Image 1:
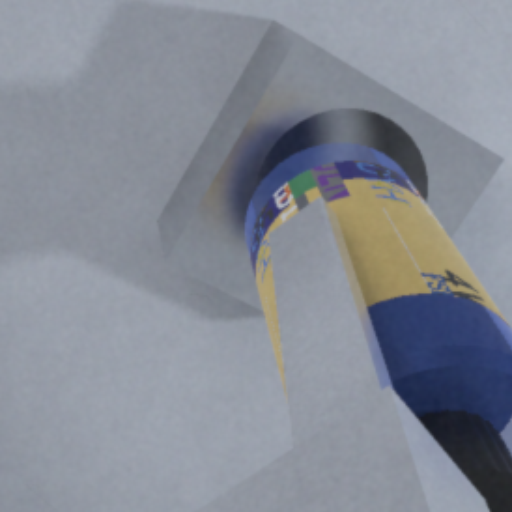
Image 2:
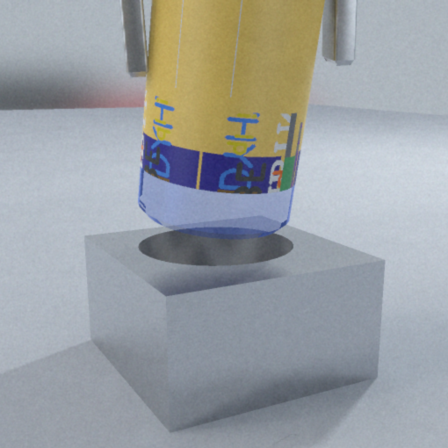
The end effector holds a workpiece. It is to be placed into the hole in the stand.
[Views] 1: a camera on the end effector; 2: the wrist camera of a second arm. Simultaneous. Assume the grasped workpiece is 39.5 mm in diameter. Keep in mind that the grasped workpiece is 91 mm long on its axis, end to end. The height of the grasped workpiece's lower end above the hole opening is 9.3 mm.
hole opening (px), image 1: x=342, y=196
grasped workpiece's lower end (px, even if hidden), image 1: x=329, y=220
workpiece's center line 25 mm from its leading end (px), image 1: x=355, y=276
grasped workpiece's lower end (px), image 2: x=213, y=215
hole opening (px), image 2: x=216, y=244
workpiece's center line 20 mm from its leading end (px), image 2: x=222, y=139
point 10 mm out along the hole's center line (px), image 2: x=215, y=208
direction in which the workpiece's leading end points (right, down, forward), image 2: [-0.12, 0.92, 0.37]
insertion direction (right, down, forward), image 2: [0.00, 0.96, 0.28]
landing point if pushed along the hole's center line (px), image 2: x=213, y=249
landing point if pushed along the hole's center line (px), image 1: x=320, y=207
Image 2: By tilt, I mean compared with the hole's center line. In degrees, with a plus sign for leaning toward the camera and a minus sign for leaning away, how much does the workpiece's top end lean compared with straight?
+6°
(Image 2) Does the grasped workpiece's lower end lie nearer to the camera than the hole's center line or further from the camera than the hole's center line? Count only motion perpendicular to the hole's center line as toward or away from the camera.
nearer
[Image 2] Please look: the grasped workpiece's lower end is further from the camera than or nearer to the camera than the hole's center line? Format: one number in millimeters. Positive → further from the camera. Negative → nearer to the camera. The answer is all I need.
-5.7
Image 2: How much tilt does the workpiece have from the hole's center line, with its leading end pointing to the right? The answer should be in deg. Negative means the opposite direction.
-7
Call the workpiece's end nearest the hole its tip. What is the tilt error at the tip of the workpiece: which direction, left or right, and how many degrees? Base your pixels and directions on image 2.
Left, 7°
